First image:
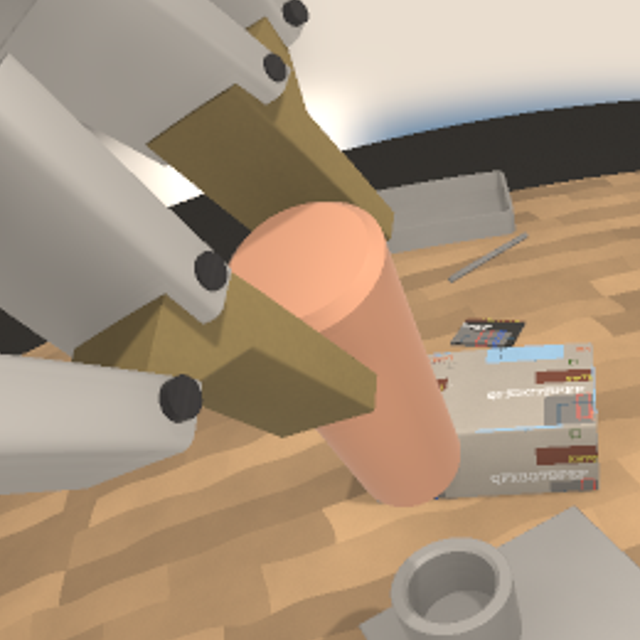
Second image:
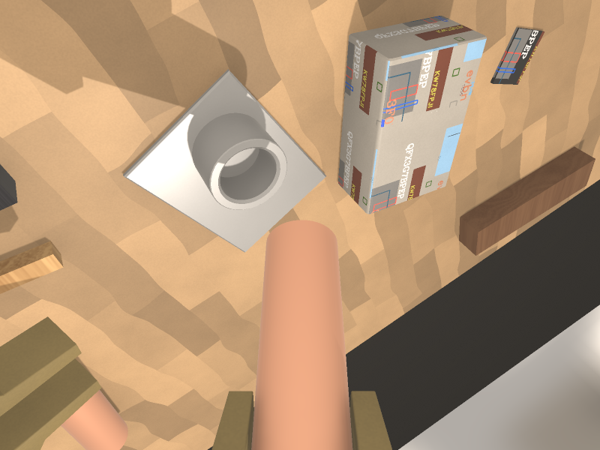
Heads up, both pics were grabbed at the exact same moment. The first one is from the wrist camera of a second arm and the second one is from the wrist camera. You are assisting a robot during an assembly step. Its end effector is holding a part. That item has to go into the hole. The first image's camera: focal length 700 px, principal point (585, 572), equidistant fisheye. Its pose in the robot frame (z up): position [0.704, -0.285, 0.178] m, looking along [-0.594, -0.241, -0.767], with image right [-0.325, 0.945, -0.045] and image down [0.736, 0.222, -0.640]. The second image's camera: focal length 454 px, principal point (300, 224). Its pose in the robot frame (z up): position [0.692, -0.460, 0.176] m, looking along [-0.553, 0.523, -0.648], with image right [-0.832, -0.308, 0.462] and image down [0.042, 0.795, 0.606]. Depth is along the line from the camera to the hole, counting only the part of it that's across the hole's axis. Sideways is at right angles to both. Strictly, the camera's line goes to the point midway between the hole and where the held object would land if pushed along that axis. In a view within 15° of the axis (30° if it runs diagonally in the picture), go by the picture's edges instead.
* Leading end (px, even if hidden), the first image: (410, 459)
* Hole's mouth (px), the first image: (450, 582)
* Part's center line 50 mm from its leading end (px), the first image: (350, 356)
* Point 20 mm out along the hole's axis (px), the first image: (436, 535)
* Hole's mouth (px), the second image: (250, 176)
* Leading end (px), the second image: (301, 240)
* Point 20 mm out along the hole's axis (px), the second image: (269, 203)
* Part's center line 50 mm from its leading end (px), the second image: (301, 370)
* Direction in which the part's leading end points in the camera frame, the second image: [0.00, -0.72, 0.70]
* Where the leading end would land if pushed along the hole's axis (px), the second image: (251, 173)
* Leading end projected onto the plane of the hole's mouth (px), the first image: (446, 580)
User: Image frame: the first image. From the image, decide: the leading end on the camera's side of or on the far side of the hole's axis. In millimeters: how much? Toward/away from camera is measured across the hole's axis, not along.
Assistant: Far side, 1 mm
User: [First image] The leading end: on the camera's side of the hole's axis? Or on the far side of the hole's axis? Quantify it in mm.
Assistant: Far side, 1 mm
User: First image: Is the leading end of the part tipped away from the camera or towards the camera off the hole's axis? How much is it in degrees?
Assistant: Away, 27 deg
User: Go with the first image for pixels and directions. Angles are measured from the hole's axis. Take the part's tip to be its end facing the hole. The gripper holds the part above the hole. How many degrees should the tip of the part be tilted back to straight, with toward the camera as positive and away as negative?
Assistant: +27°
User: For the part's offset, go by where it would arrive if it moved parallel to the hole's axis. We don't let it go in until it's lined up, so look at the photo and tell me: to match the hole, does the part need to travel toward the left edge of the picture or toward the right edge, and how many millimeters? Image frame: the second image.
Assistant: Toward the left edge, 1 mm
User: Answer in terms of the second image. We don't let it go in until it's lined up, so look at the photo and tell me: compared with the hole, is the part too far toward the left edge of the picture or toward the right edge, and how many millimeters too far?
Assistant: Toward the right edge, 1 mm
